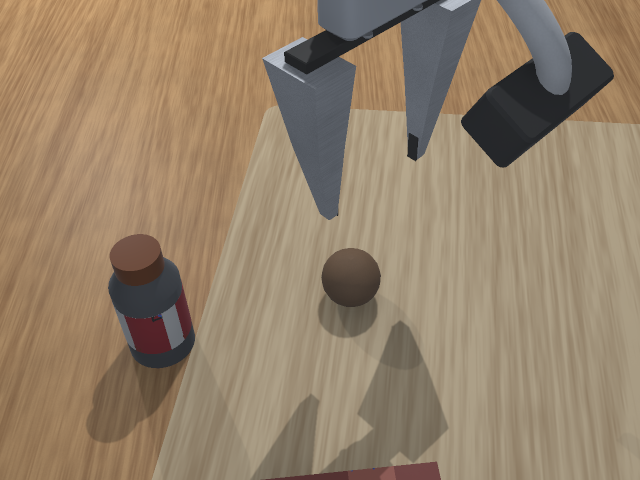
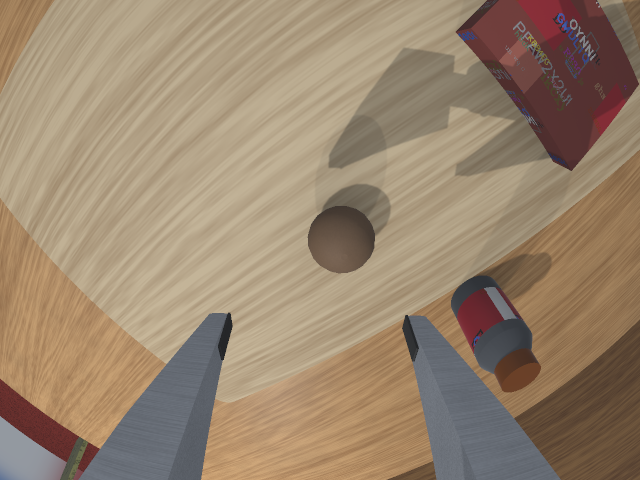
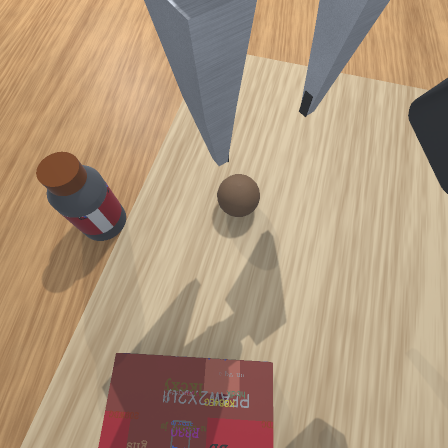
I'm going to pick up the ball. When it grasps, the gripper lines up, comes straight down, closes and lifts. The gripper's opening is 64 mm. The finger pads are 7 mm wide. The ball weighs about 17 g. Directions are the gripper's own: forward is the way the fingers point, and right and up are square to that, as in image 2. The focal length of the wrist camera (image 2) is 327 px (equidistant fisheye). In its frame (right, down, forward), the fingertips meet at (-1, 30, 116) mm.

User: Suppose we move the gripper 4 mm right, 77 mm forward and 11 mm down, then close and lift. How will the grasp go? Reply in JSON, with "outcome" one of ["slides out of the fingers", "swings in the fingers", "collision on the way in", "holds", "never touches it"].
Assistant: {"outcome": "holds"}
